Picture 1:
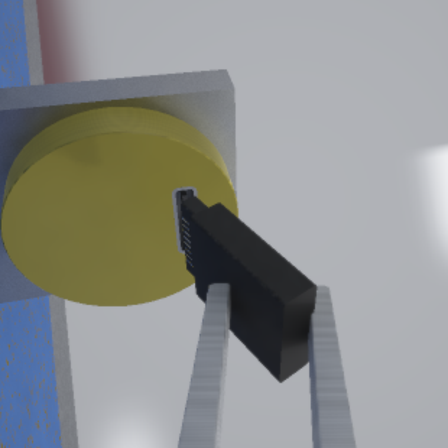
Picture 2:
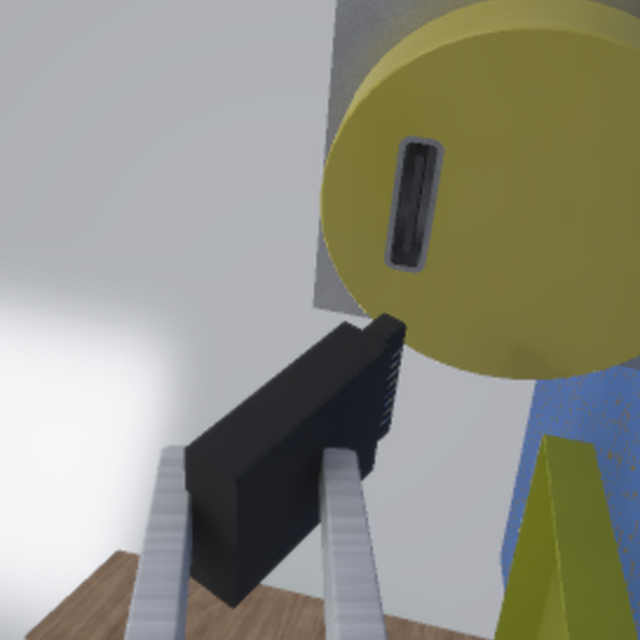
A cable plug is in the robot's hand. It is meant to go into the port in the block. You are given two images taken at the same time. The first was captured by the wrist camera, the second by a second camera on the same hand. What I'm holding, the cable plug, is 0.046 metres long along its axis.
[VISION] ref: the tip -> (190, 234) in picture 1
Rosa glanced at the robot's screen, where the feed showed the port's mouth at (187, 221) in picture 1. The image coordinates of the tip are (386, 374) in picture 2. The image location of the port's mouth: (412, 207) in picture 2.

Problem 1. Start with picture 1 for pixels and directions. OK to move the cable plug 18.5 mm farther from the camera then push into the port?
No. Swing the cable plug's rear end 25° left and 3° closer to the camera, pivoting on its tip. Then make that move, and guide it straight in.

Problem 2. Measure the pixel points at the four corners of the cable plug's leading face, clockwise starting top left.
(179, 201), (195, 194), (200, 262), (186, 270)

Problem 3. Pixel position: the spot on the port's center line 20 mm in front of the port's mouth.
(196, 261)

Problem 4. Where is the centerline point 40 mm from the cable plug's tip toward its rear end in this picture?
(281, 320)

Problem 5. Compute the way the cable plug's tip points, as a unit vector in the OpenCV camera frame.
[-0.65, -0.50, 0.57]

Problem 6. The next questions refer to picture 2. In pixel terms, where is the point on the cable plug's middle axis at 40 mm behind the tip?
(238, 507)

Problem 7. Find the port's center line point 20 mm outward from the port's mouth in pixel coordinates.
(396, 267)

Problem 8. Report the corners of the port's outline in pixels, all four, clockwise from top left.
(406, 141), (438, 146), (418, 268), (389, 263)

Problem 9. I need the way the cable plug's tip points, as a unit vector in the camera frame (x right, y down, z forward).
[0.63, -0.46, 0.63]

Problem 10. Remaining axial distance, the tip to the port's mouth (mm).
27.0 mm

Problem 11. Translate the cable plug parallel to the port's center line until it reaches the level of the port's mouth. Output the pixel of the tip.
(408, 286)

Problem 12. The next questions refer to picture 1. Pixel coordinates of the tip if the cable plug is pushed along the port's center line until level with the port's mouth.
(178, 178)
